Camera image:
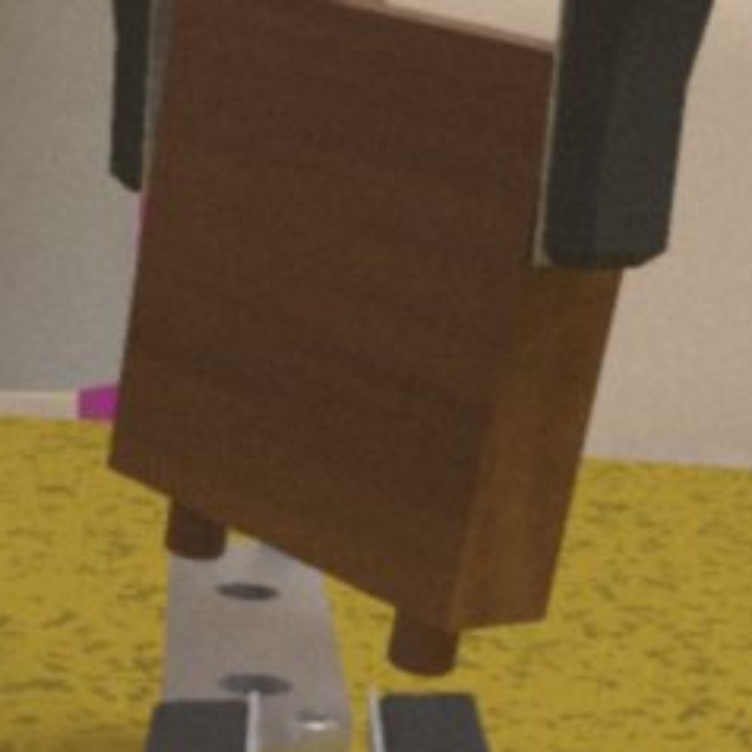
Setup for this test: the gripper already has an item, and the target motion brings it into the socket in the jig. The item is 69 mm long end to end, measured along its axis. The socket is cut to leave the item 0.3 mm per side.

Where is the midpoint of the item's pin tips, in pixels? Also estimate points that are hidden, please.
x=300, y=607
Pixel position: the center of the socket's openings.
x=251, y=634
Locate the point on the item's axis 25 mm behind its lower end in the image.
x=337, y=405
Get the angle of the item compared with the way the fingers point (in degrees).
6 deg
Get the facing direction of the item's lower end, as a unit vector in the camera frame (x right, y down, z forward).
[-0.16, 0.91, 0.37]
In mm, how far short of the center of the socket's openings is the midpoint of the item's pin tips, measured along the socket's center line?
4 mm
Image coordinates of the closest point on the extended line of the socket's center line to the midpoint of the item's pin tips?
x=253, y=604
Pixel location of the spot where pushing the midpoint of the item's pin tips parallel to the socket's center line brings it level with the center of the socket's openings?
x=298, y=637
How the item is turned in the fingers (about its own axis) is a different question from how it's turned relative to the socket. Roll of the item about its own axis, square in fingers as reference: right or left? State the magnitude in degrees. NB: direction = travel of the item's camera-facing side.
0 deg
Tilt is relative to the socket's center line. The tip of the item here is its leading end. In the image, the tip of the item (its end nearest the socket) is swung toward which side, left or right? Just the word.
left
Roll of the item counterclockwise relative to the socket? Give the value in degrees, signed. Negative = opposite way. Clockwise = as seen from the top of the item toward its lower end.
39
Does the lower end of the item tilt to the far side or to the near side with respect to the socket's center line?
far side
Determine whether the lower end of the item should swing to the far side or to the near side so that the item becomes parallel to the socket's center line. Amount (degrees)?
near side, 2 deg
